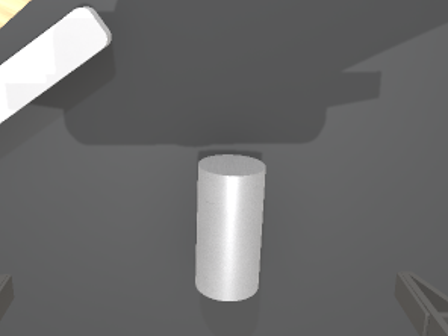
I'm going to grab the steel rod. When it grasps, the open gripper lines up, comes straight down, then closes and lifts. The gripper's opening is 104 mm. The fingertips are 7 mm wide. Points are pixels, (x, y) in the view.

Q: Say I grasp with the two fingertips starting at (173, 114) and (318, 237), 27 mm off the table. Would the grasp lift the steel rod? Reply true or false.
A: false
